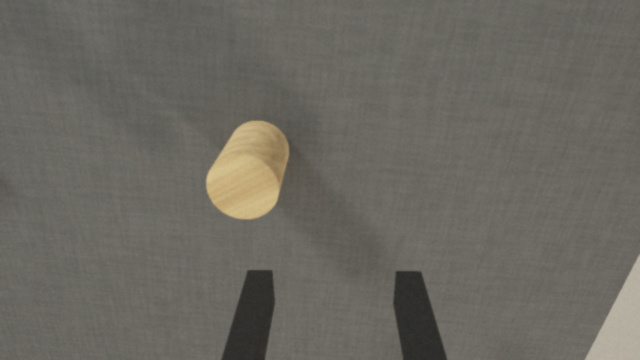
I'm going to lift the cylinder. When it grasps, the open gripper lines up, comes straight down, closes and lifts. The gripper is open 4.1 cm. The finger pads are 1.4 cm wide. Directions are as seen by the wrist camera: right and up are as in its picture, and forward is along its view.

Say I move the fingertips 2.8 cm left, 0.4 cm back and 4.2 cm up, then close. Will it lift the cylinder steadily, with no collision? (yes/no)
yes

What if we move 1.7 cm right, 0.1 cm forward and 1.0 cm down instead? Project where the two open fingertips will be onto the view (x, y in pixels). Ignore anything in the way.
(323, 311) and (442, 313)

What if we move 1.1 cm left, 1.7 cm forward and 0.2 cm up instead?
(251, 266) and (357, 267)

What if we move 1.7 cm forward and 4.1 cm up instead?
(279, 166) and (385, 166)
